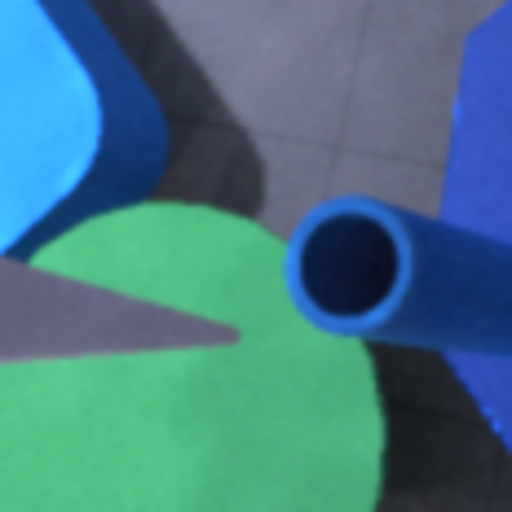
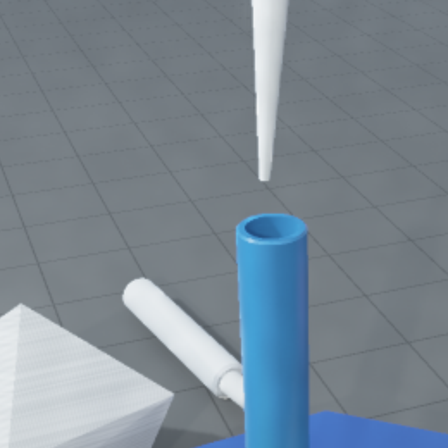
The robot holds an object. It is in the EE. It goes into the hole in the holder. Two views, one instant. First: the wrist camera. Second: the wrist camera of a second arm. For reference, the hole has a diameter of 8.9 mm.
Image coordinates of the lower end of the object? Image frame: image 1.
(231, 335)
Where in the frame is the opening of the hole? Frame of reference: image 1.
(348, 265)
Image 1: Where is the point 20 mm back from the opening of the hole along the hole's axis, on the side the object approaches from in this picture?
(245, 241)
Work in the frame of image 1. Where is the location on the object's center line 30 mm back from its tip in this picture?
(52, 317)
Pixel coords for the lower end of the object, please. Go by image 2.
(264, 179)
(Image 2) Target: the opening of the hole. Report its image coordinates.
(271, 227)
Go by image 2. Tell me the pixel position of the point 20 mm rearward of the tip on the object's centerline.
(269, 47)
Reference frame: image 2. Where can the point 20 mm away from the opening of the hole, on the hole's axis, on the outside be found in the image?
(268, 109)
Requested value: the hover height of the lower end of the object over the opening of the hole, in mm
11.8 mm
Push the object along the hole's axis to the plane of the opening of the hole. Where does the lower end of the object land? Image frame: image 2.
(267, 249)
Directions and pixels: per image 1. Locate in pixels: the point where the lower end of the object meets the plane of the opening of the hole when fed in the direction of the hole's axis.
(292, 343)
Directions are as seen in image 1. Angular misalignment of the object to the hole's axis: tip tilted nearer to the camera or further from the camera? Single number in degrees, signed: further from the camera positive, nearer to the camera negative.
3.6
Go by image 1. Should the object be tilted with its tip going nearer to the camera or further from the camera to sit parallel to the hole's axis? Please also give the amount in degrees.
nearer, 3.6°
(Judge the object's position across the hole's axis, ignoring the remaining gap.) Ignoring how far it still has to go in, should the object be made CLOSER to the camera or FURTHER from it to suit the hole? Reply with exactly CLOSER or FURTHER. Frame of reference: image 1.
CLOSER
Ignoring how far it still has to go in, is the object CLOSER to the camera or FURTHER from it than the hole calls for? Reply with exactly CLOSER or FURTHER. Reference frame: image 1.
FURTHER
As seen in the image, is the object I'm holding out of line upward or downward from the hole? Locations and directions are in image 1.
downward
